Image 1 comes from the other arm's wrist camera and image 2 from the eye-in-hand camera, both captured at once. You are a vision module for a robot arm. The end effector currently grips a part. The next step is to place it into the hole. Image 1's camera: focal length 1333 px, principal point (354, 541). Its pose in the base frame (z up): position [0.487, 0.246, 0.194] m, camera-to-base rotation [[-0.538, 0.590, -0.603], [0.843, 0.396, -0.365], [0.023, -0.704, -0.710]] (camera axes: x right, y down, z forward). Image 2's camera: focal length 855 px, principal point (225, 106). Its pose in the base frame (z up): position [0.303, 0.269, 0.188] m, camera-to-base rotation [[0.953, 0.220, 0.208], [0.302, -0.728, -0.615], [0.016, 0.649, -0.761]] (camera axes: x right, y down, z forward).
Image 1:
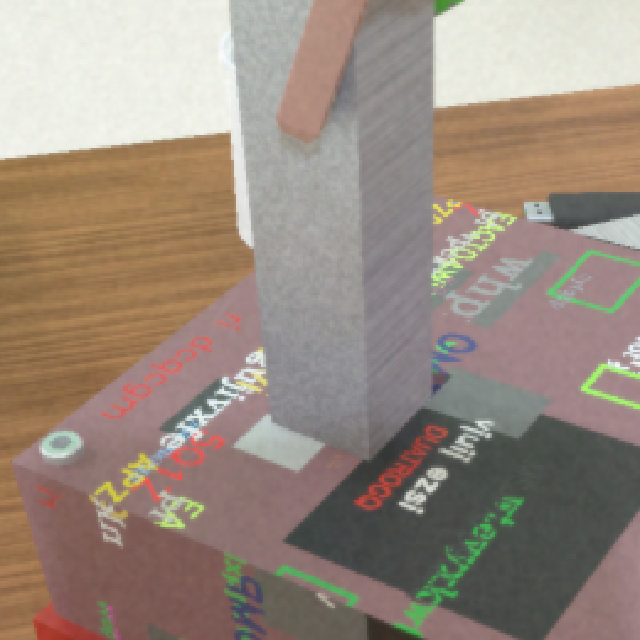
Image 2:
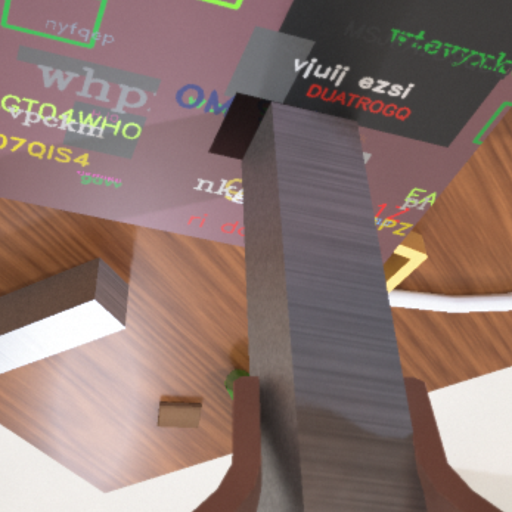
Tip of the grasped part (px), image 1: (351, 409)
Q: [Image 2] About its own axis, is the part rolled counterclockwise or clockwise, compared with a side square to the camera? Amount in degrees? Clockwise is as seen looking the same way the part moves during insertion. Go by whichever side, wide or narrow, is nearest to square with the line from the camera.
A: 26° clockwise
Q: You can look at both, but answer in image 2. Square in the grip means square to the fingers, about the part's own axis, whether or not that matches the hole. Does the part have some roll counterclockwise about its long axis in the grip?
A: No
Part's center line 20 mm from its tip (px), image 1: (346, 298)
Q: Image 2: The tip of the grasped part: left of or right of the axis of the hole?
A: Right
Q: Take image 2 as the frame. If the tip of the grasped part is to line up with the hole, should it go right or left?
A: Left
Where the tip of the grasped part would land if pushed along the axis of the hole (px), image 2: (297, 139)
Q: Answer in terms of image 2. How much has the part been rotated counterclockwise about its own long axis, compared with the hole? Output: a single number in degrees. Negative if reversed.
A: 0
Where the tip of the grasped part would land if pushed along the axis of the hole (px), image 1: (352, 412)
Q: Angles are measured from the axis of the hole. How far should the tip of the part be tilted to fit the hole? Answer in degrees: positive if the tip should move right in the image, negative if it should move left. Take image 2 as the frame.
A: +2°
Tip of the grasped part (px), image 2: (297, 142)
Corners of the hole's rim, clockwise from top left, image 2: (236, 92), (325, 113), (291, 171), (207, 152)
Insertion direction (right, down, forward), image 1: [0.05, 0.74, 0.67]
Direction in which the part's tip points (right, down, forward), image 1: [0.03, 0.71, 0.70]
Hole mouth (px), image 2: (265, 133)
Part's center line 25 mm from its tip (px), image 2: (308, 243)
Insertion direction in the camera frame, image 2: [0.01, -0.71, 0.70]
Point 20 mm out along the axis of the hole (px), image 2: (267, 214)
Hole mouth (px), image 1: (373, 388)
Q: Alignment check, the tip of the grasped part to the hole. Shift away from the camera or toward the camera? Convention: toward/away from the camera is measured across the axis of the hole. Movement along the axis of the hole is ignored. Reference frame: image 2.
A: Toward
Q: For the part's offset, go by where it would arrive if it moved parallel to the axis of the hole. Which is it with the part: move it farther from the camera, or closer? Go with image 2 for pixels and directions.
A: Move it closer to the camera, 2.3 mm.
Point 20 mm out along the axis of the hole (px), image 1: (367, 277)
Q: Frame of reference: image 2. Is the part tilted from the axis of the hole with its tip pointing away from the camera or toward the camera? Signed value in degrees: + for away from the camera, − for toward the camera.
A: 1
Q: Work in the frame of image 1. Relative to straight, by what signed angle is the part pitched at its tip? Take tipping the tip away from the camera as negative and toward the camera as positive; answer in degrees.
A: -2°
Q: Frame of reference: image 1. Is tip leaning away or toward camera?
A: away
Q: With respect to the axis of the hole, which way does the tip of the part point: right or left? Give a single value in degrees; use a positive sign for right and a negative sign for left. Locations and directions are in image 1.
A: -1
